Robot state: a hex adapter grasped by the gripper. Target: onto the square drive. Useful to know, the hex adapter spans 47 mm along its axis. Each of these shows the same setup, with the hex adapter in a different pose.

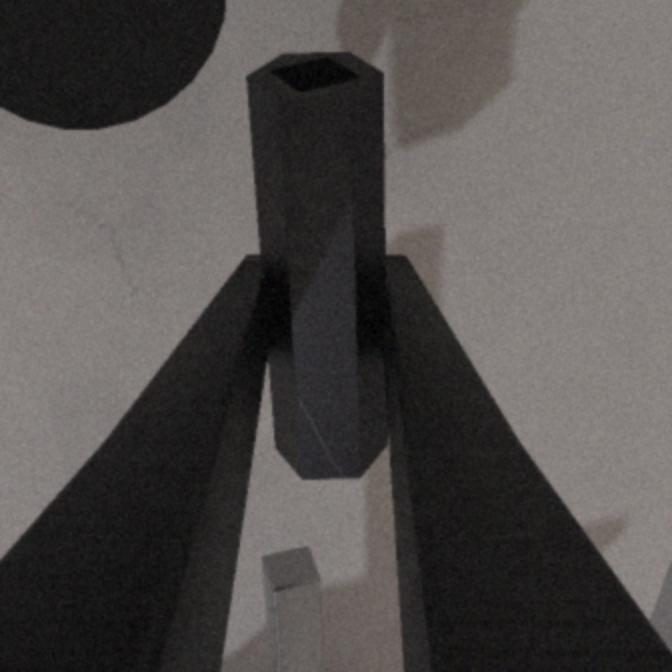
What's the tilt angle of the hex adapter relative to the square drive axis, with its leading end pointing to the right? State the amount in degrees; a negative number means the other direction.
1

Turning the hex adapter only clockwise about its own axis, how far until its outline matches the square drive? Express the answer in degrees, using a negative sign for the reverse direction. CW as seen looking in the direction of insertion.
13

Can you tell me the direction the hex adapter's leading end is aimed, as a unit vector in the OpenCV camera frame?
[0.03, 0.84, 0.55]

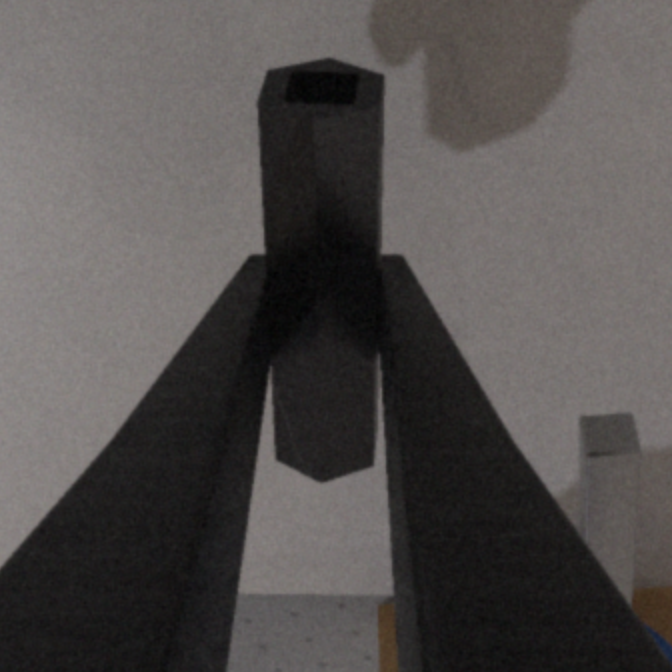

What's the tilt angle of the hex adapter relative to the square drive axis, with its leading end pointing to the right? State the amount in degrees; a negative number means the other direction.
-7

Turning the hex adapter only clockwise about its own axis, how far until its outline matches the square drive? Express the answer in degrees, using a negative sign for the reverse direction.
-5

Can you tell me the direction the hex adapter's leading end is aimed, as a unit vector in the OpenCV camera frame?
[0.00, 0.80, 0.60]

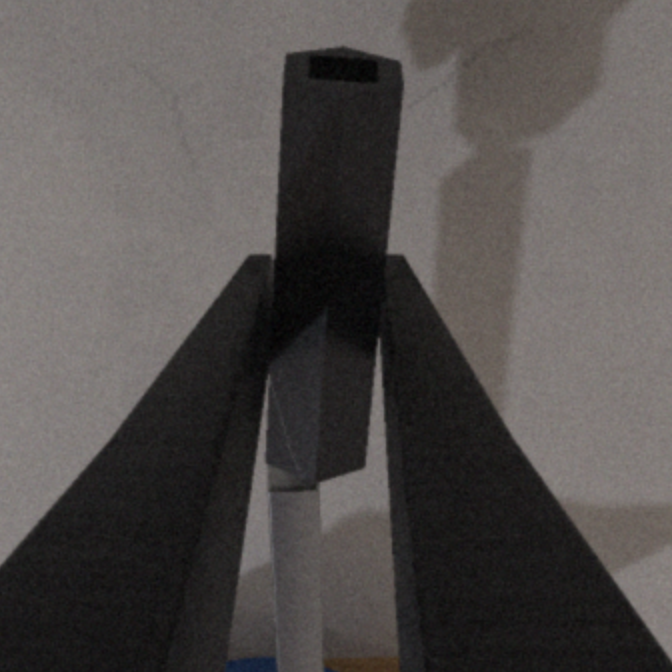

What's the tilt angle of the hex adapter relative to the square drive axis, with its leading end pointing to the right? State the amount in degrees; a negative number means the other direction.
-4

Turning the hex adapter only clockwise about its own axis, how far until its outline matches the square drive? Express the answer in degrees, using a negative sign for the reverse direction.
-2

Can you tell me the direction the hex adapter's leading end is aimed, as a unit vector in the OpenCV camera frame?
[-0.07, 0.85, 0.52]

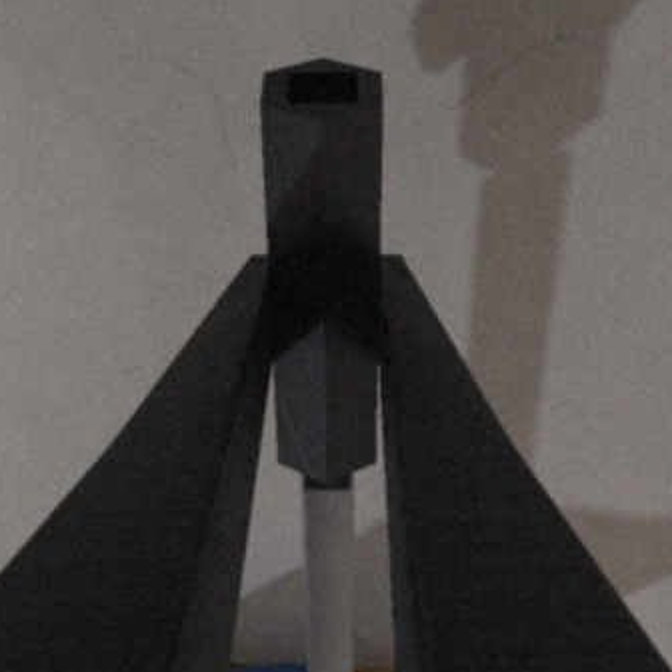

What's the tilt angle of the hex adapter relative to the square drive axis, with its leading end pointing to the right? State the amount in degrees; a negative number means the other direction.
0

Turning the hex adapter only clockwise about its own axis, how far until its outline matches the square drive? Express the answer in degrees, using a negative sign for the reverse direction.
0

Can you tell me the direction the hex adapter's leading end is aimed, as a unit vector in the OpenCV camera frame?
[0.00, 0.80, 0.60]

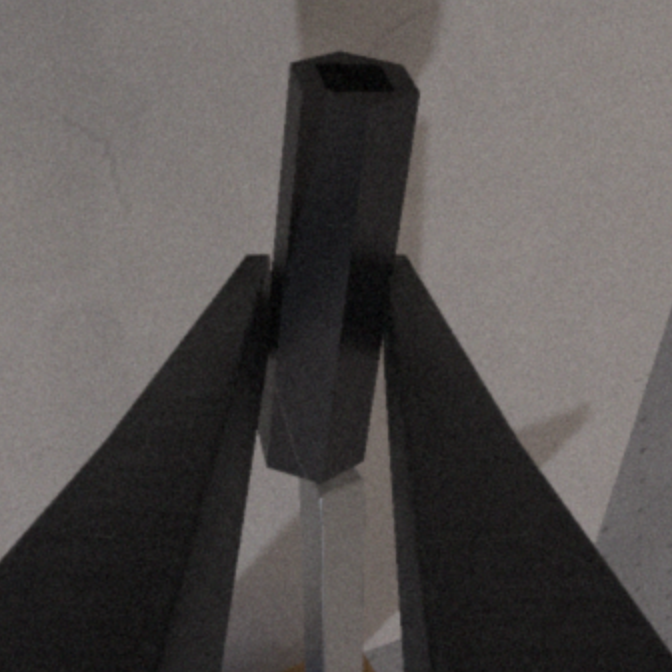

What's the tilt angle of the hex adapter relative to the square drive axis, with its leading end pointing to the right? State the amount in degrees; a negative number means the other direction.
-6

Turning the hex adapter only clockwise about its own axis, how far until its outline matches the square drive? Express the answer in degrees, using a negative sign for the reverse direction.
-16

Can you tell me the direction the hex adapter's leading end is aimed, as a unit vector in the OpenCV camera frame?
[-0.11, 0.83, 0.55]

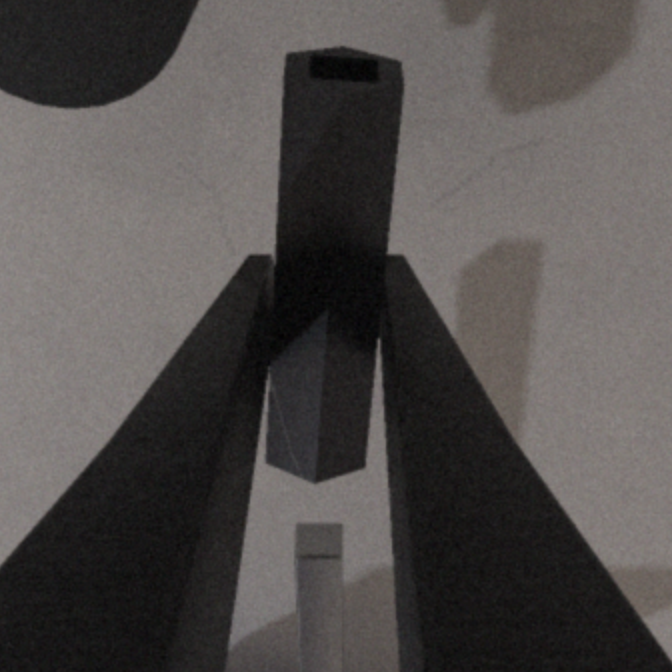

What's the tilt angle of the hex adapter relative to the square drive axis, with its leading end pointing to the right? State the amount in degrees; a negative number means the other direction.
-4

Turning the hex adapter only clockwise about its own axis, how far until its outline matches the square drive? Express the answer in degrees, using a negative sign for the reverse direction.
0

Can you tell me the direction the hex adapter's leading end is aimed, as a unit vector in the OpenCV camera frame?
[-0.07, 0.85, 0.52]

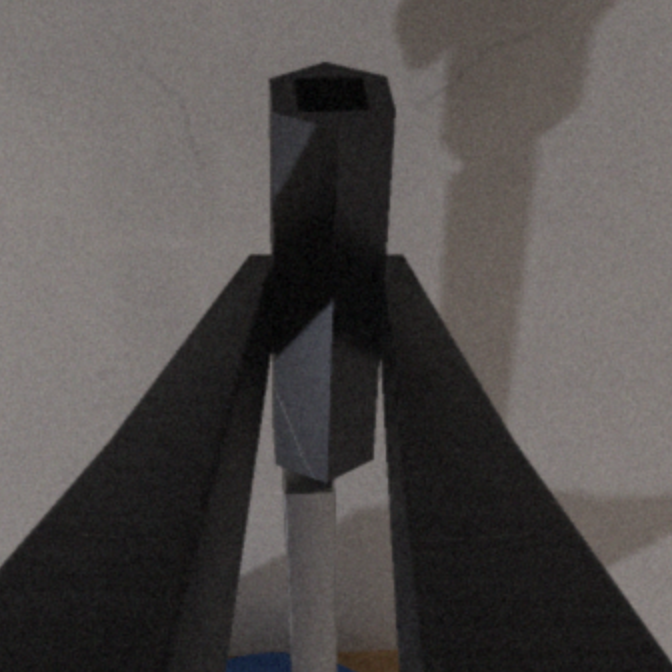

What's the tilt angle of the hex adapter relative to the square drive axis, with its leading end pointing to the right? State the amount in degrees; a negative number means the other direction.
-2

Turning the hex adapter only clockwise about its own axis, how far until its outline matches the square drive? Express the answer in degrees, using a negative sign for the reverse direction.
3

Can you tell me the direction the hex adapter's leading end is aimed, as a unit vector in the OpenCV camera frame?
[-0.03, 0.78, 0.63]

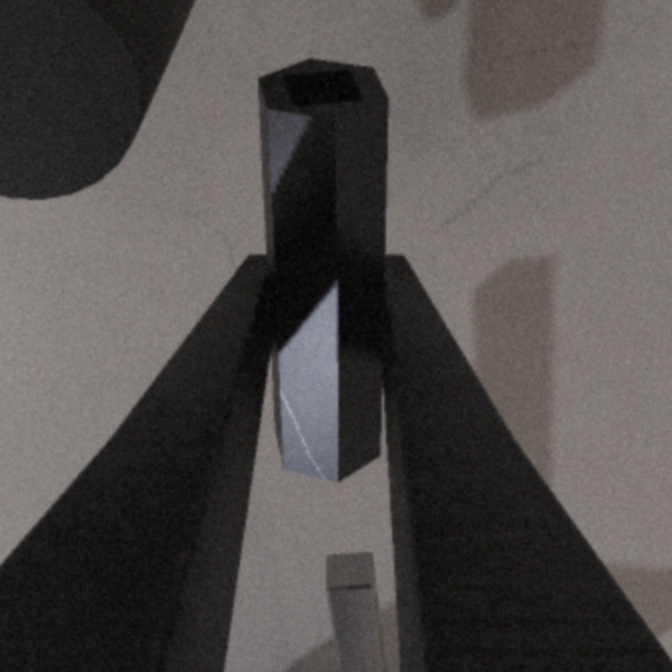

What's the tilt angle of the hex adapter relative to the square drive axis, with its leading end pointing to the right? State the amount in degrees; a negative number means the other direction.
-5

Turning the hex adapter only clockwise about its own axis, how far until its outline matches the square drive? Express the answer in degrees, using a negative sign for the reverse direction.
12

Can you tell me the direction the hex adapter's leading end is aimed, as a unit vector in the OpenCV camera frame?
[0.00, 0.80, 0.60]
